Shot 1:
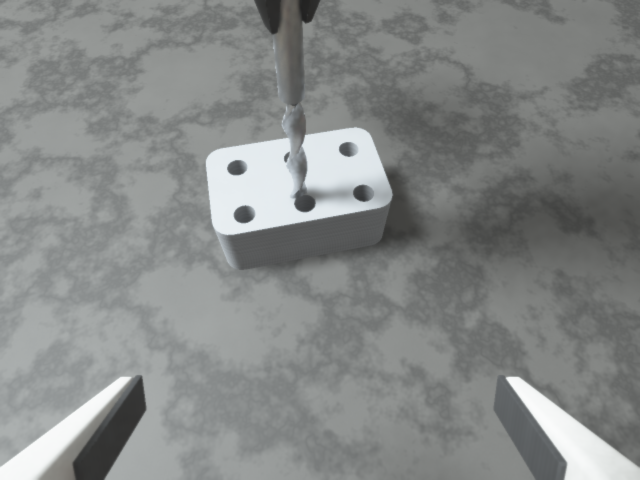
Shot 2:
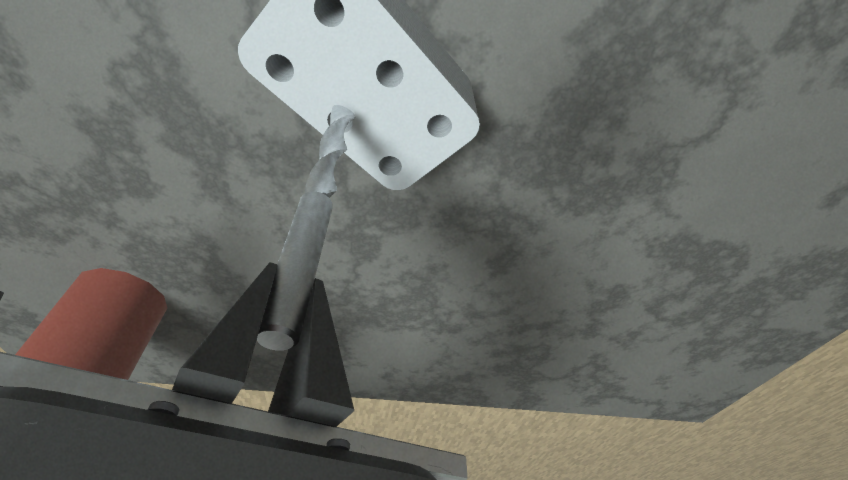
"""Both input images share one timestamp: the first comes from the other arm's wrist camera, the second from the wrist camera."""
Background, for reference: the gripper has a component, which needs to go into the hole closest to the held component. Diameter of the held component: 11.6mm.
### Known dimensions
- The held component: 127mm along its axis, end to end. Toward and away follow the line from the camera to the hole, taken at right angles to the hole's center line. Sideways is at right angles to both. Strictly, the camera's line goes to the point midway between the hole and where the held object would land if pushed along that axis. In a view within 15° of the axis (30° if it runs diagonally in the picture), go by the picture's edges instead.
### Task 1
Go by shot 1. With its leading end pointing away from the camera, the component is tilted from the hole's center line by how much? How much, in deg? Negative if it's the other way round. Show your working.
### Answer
If it were straight, the component would be seen about 37° from end-on
It's seen about 37° from end-on
Its rear end leans 37 - 37 = 0°
=> 0
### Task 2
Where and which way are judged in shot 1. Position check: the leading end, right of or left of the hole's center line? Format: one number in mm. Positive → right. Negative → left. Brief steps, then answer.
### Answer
Leading end at (298, 193), hole at (304, 203)
Gap along the axis ≈ 2.1 mm
Pushed straight in, it lands at (298, 195)
Its miss has a component of 5.7 px left
Scale that way ≈ 1.71 px/mm
Offset = 5.7 / 1.71 = 3.3 mm
=> -3.3
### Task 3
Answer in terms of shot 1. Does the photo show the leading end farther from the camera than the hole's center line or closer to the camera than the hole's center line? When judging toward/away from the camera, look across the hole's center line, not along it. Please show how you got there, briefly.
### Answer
Shot 1: leading end at (298, 193), hole at (304, 203)
Shot 2: leading end at (344, 112), hole at (339, 121)
Let g be the gap along the axis, d the offset away from shot 1's camera, and s the offset to the right in shot 1
s ≈ -3.3 mm
In shot 1 it looks 6.1 mm out along the axis: 0.58 g + 0.81 d + 0.01 s = 6.1
In shot 2 it looks -4.9 mm out along the axis: 0.49 g - 0.73 d + 0.48 s = -4.9
Solving: g = 2.2 mm, d = 6.0 mm
=> Farther
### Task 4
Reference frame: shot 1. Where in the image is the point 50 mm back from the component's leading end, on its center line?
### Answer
(294, 130)
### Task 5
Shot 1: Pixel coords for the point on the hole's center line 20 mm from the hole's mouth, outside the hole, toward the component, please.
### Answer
(303, 181)
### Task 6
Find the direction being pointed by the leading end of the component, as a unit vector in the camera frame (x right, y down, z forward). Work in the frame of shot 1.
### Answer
[0.00, 0.51, 0.86]
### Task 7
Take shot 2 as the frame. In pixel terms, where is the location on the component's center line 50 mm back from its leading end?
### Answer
(326, 170)
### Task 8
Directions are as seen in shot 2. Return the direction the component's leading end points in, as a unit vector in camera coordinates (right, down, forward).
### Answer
[0.00, -0.69, 0.72]
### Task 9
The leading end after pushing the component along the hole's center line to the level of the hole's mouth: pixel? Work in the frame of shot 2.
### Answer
(344, 110)
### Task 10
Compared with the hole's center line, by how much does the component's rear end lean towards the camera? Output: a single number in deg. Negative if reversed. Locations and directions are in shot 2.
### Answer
0
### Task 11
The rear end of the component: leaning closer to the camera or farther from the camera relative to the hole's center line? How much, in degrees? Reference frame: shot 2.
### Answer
0°
